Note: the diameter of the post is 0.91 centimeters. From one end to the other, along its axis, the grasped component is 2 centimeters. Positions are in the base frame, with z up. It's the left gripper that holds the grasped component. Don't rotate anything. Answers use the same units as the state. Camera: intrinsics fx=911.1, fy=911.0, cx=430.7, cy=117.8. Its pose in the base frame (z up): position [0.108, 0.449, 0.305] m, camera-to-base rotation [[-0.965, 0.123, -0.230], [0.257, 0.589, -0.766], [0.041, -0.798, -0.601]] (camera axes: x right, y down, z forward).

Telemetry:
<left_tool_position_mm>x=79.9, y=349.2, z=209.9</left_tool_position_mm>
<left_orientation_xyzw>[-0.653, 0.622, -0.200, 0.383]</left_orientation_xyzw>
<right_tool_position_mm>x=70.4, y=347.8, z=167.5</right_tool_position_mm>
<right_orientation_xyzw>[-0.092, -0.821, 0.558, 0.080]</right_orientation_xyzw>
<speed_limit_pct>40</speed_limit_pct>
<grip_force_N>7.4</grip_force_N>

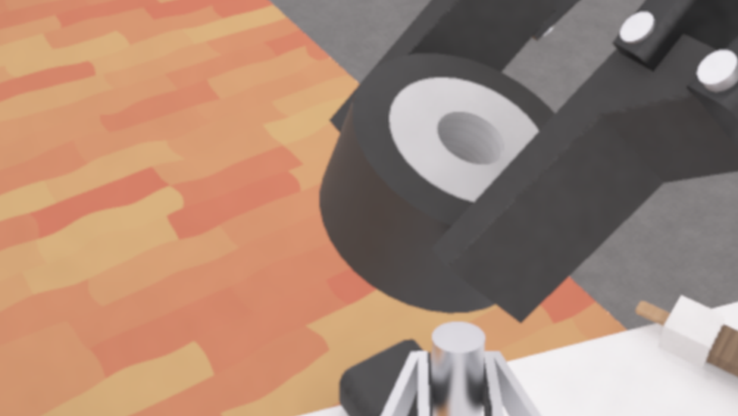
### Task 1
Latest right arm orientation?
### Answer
[-0.092, -0.821, 0.558, 0.080]
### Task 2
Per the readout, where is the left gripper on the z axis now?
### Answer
209.9
